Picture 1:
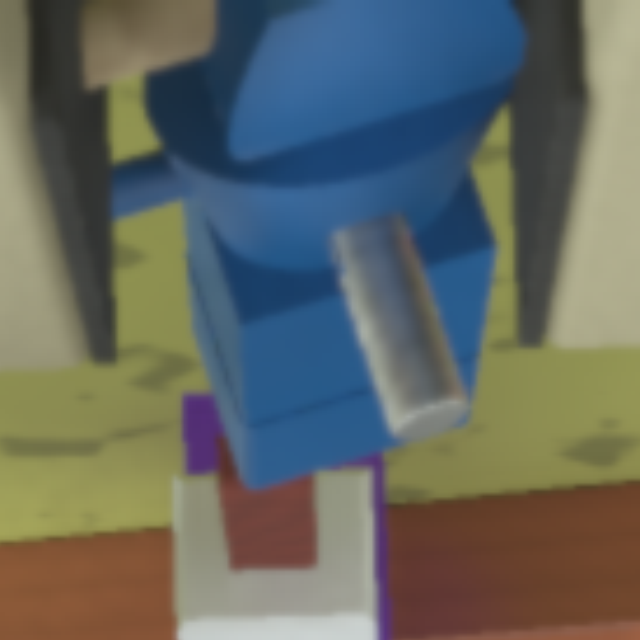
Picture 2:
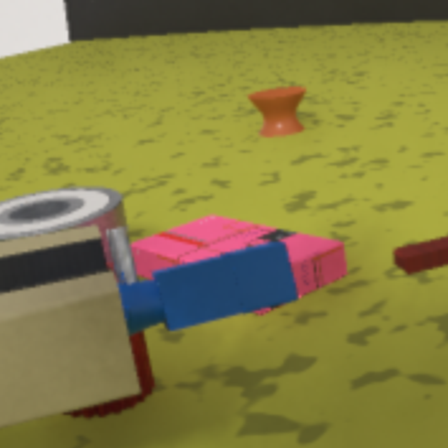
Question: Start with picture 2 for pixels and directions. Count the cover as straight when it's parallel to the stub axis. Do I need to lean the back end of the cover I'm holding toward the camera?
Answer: Yes.
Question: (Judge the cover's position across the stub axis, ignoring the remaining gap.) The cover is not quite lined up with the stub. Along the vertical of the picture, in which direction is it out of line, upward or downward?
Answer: Upward
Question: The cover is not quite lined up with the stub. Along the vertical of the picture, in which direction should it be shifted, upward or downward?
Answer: Downward
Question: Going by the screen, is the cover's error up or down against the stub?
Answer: The error is up on the screen.
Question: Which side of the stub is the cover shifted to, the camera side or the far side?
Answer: The far side, 3 mm.
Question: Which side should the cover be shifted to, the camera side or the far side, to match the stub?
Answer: The camera side, 3 mm.
